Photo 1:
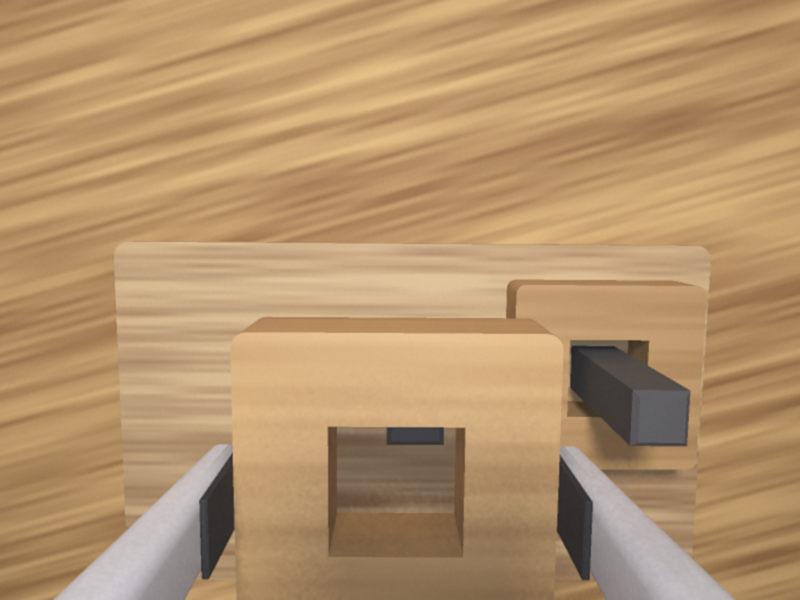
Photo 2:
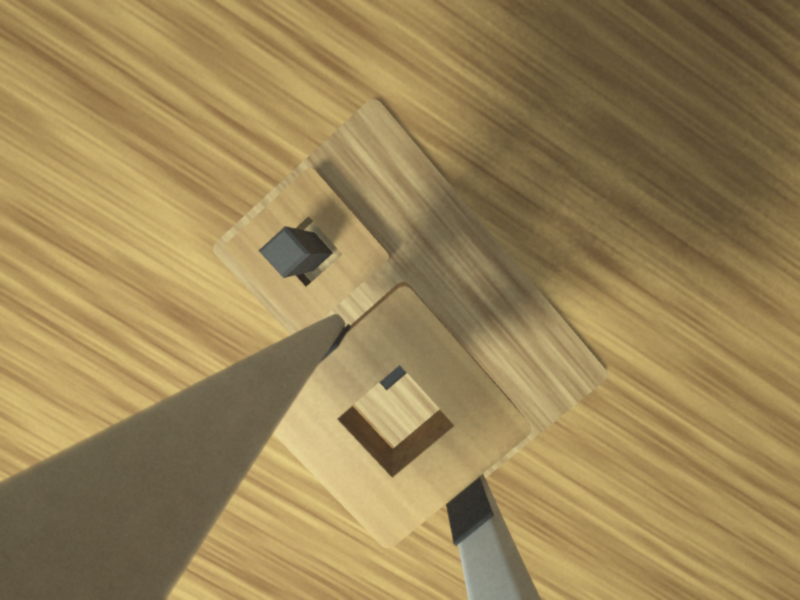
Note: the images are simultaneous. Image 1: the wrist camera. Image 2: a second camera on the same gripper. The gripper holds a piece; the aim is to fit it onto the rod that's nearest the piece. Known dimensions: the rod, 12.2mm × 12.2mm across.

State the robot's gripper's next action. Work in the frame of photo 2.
It's lined up and straight, so slide it straight on.
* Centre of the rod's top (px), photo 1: (415,418)
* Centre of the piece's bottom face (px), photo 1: (396,456)
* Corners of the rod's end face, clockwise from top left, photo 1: (392,395), (439,395), (438,441), (392,441)
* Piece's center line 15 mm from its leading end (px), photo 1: (396,491)
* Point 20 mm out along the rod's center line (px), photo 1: (418,451)
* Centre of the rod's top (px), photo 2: (388,367)
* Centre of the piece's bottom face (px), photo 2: (395,399)
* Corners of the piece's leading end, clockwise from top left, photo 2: (273,392), (403,278), (517,406), (388,513)
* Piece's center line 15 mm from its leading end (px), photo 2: (395,421)
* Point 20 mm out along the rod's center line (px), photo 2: (386,386)
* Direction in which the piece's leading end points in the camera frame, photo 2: [-0.01, -0.12, 0.99]
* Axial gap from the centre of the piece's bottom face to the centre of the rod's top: 22 mm
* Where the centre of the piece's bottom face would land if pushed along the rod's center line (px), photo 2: (396,376)
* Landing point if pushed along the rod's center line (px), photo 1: (396,418)
